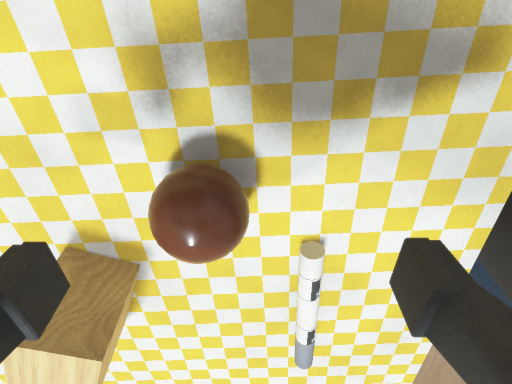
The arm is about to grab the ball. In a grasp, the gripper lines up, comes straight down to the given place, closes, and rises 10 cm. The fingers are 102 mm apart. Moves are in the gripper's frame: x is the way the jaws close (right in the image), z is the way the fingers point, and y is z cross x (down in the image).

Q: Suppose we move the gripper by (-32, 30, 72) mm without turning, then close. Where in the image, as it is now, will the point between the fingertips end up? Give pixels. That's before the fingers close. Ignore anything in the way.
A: (182, 199)

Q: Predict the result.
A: It's held firmly, and lifts cleanly.

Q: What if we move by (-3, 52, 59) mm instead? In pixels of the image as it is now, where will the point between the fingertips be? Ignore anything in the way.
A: (235, 244)
